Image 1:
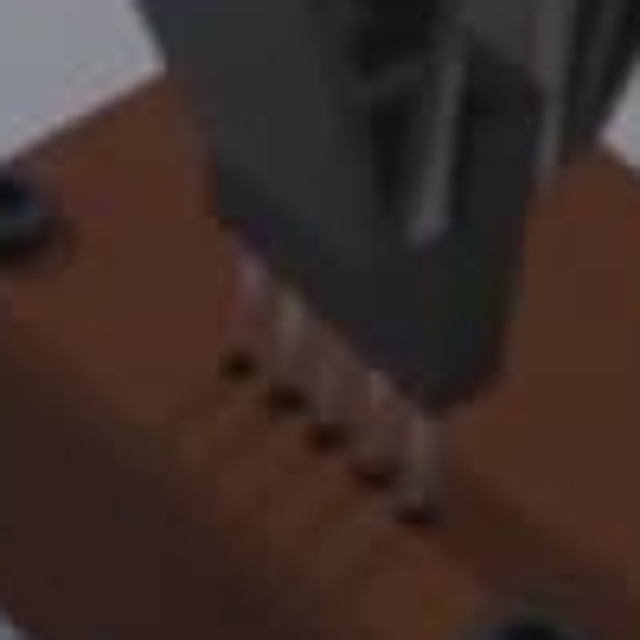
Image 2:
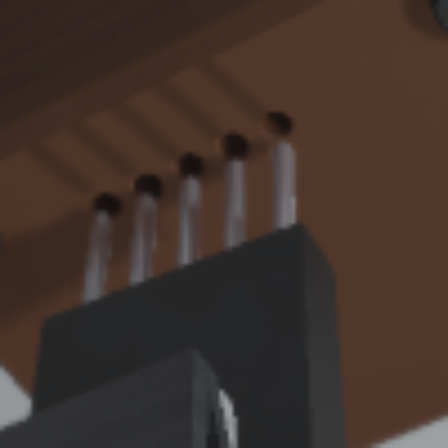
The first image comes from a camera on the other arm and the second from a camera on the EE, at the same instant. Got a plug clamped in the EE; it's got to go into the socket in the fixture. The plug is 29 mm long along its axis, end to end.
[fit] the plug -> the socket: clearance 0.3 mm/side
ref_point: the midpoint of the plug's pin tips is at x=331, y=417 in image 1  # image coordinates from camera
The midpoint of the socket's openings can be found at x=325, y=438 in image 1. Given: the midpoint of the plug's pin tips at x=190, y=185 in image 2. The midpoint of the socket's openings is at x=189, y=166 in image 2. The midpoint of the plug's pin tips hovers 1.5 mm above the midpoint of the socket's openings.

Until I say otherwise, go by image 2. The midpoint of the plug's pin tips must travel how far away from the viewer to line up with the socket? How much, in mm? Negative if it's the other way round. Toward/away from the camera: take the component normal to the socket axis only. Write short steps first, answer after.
Image 2: leading end at x=190, y=185, socket at x=189, y=166
Image 1: leading end at x=331, y=417, socket at x=325, y=438
Let g be the gap along the axis, d the offset away from image 2's camera, and s the offset to the right in image 2
s ≈ 0.1 mm
In image 2 it looks 1.2 mm out along the axis: 0.68 g + 0.73 d = 1.2
In image 1 it looks 0.2 mm across the axis (right is positive): 0.97 d - 0.24 s = 0.2
Solving: g = 1.5 mm, d = 0.2 mm
=> -0.2
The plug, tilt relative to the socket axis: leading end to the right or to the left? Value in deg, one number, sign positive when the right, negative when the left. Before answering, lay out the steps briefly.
Leading end at x=190, y=185
10 mm back along its center line: x=186, y=302
If it were straight, that would be at x=186, y=302
The difference has a component of 0.0 px to the right
At about 15.96 px/mm, that's 0.0 / 15.96 = 0.0 mm
Its back end leans asin(0.0 / 10) = 0° that way
=> 0
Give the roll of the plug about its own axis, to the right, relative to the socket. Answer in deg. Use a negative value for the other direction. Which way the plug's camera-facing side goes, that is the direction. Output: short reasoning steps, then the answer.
Across its leading end, its midline runs from x=93, y=223 to x=290, y=146
Matched to the socket, that would run from x=98, y=229 to x=286, y=140
So it's rolled about 4° to the right
=> +4
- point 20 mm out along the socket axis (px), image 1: x=358, y=167
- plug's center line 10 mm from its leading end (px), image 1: x=347, y=286
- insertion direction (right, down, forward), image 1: [0.01, 0.70, 0.71]
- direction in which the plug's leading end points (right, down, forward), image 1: [0.01, 0.70, 0.71]
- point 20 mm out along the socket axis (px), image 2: x=180, y=417
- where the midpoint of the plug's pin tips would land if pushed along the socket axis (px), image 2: x=191, y=169
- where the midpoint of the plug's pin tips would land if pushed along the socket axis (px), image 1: x=329, y=436
